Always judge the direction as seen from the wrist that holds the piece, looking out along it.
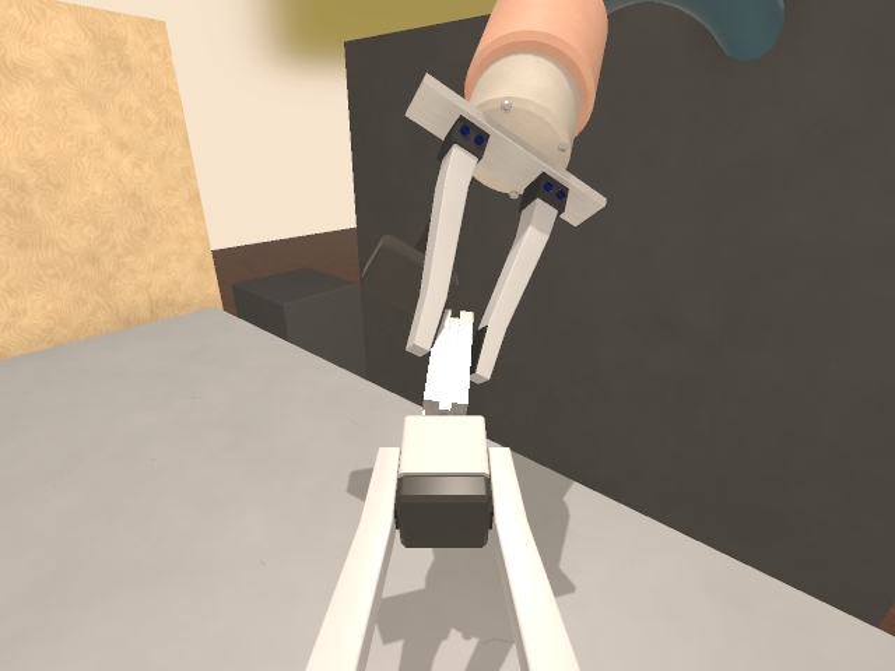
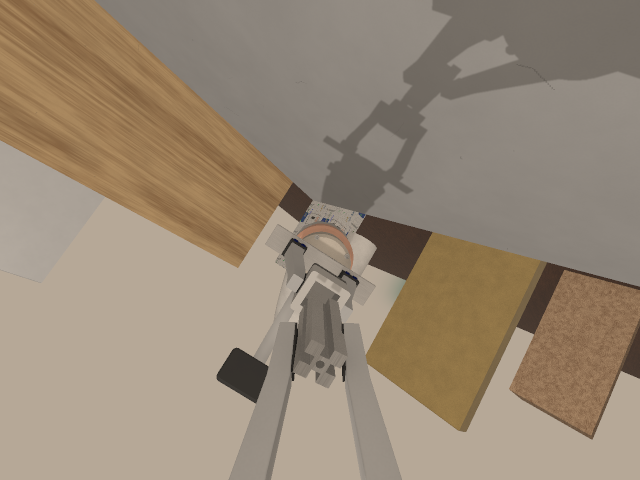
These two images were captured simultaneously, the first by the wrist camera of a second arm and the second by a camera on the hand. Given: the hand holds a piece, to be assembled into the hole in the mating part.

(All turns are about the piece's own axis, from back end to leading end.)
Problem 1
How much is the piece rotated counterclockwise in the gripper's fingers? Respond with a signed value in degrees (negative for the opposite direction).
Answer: -27
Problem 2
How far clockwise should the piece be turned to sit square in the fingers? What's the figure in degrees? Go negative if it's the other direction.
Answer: -27
